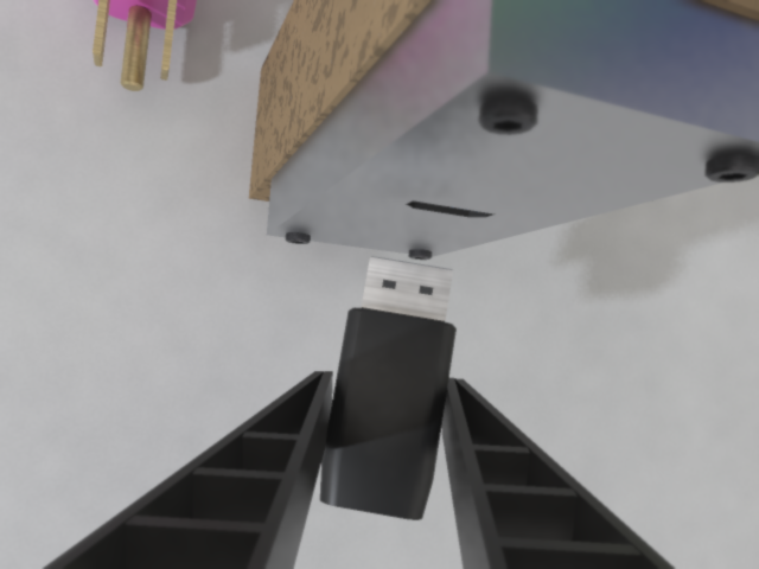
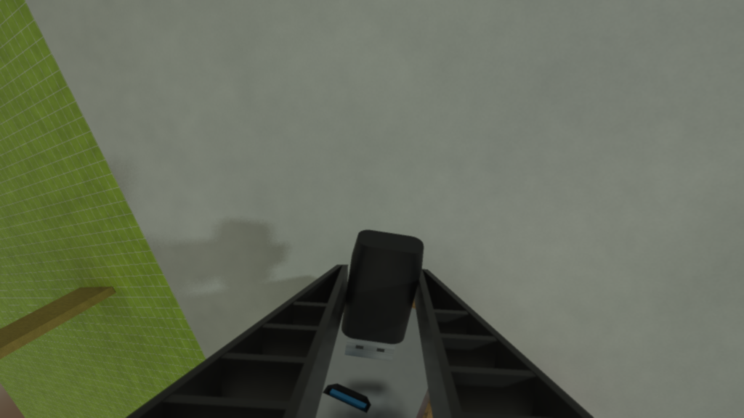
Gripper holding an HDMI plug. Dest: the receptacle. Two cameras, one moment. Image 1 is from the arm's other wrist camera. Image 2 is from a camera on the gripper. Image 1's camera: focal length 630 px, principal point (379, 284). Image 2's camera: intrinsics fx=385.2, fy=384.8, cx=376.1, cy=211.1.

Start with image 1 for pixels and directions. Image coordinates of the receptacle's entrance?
(448, 210)
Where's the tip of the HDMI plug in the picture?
(411, 264)
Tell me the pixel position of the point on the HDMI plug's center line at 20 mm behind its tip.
(391, 382)
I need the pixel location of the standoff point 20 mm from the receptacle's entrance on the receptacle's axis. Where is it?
(440, 338)
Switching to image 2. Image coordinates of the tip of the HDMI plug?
(368, 352)
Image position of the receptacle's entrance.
(348, 396)
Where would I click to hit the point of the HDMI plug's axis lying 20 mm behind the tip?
(378, 302)
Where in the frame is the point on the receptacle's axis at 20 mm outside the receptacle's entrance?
(349, 344)
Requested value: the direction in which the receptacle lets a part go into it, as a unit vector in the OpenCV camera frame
[-0.05, 0.89, 0.45]
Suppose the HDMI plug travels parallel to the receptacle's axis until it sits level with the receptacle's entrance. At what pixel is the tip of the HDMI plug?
(367, 370)
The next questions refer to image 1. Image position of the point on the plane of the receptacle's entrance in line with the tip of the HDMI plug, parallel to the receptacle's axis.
(414, 220)
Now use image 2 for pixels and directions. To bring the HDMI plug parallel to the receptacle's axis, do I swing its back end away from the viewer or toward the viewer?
away
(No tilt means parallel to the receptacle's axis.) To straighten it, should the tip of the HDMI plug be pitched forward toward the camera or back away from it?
The tip should be pitched forward toward the camera.
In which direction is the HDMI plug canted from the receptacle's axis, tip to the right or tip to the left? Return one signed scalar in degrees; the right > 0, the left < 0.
-5
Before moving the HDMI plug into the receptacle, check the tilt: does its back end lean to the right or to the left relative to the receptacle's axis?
right
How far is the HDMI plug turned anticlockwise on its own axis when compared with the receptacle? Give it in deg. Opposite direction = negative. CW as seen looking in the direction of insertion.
22
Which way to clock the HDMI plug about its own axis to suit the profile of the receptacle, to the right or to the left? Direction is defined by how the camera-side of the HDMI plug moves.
left
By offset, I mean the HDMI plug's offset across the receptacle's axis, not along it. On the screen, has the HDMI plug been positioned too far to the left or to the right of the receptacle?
It has been positioned too far to the right.
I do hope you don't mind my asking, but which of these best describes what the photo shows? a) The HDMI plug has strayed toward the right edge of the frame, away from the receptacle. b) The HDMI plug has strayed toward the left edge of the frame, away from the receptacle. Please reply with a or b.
a
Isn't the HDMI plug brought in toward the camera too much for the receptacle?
No
